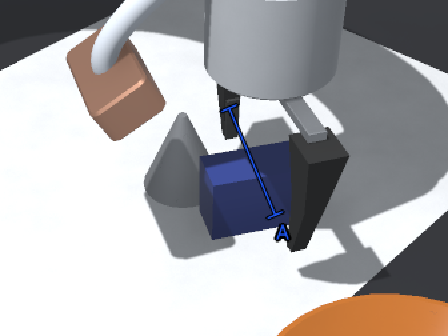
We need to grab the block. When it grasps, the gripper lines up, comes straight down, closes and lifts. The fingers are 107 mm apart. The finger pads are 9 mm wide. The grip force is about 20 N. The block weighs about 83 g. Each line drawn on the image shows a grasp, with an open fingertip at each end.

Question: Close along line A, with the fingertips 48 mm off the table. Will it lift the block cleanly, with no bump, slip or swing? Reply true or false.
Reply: false
